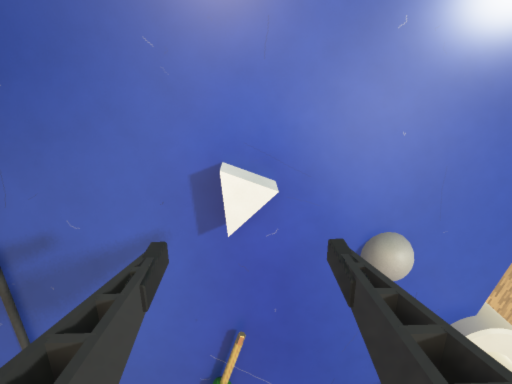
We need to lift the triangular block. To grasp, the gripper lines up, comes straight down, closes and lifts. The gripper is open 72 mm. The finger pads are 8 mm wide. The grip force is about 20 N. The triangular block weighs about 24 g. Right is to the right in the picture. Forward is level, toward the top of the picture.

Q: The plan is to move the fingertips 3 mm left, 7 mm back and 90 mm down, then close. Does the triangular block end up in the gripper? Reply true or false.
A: true
